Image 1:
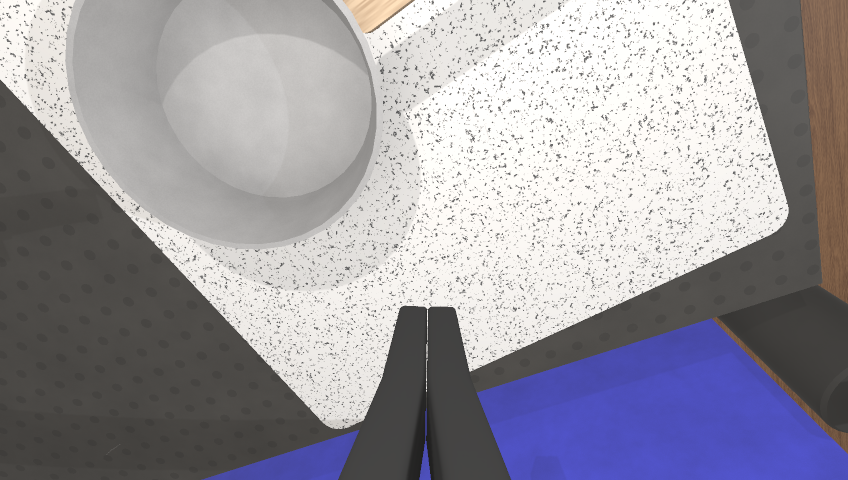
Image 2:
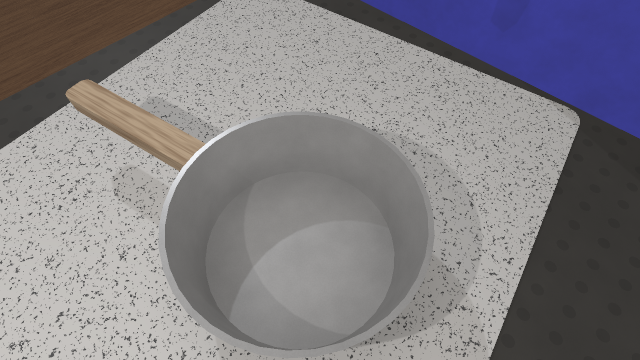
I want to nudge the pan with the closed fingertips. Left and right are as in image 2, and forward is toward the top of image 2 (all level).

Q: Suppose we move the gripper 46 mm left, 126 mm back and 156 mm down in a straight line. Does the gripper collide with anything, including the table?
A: No.
